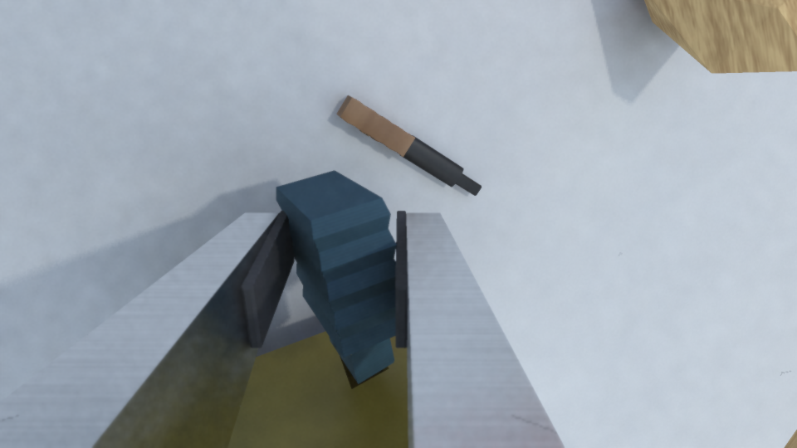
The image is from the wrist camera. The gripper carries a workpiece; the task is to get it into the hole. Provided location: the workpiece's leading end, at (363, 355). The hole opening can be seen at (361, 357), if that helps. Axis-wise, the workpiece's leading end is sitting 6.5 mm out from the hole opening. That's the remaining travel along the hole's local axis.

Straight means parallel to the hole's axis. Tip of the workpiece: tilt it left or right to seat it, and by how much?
Right by 3°
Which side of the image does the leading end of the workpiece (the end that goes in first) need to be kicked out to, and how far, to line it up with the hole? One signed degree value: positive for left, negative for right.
-3°
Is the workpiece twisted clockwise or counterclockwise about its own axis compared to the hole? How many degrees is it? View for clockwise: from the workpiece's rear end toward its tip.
counterclockwise, 8 degrees
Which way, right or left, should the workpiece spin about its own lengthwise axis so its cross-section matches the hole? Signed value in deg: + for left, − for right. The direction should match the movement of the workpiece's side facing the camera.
8
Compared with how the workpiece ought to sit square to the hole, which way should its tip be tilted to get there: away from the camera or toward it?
Away from the camera
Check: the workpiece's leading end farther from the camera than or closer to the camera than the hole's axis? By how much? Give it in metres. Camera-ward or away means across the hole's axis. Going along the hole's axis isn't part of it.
closer, 0.0075 m
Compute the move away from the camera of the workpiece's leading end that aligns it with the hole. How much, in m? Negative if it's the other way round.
0.0075
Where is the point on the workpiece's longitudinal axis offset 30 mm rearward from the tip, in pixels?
(333, 231)
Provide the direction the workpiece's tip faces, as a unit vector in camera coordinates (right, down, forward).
[0.17, 0.92, 0.36]
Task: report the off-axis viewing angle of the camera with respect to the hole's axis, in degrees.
51 degrees
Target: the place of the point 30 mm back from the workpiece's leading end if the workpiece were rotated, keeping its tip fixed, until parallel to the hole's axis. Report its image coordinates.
(327, 236)
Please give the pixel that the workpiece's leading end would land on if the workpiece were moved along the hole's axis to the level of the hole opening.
(369, 377)
